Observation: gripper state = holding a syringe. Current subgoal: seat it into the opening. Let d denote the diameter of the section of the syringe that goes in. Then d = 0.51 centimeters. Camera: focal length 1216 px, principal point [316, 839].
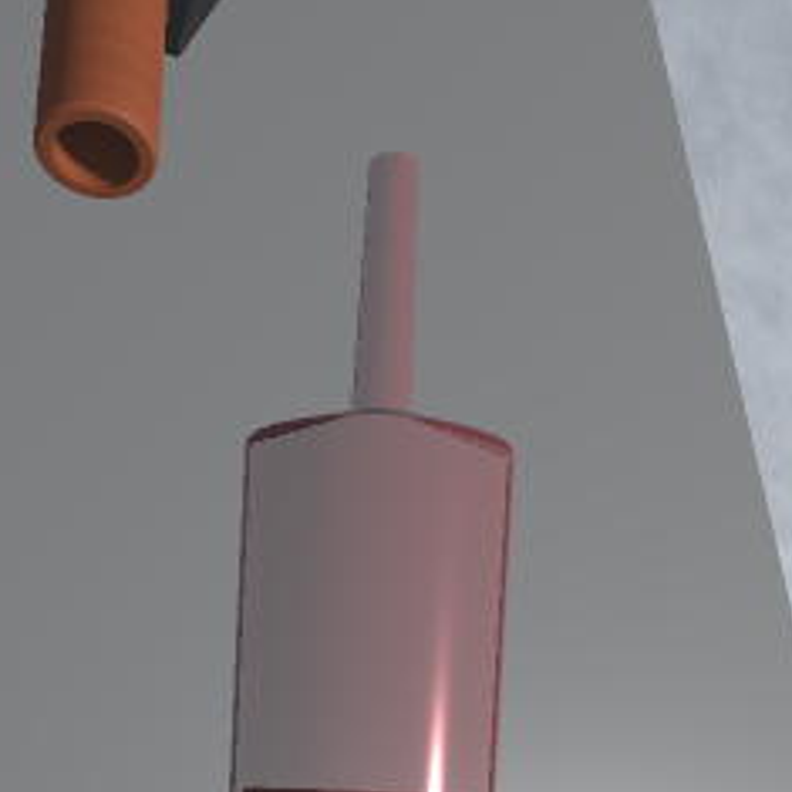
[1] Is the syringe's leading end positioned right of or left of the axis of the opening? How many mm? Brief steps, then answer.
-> Leading end at [394, 164], opening at [96, 155]
Gap along the axis ≈ 0.8 mm
Pushed straight in, it lands at [394, 156]
Its miss has a component of 298.5 px right
Scale that way ≈ 11.99 px/mm
Offset = 298.5 / 11.99 = 24.9 mm
So: Right, 24.9 mm

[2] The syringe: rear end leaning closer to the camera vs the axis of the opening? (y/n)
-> No

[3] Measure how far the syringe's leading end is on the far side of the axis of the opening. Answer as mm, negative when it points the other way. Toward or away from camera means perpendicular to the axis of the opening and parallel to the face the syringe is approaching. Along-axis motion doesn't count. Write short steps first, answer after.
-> Leading end at [394, 164], opening at [96, 155]
Gap along the axis ≈ 0.8 mm
Pushed straight in, it lands at [394, 156]
Its miss has a component of 23.1 px closer to the camera
Scale that way ≈ 9.42 px/mm
Offset = 23.1 / 9.42 = 2.5 mm
So: -2.5
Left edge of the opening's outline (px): [51, 152]
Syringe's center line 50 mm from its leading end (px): [363, 764]
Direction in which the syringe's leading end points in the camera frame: [0.05, -1.00, -0.07]
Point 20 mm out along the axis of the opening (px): [81, 363]
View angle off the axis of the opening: 47 deg
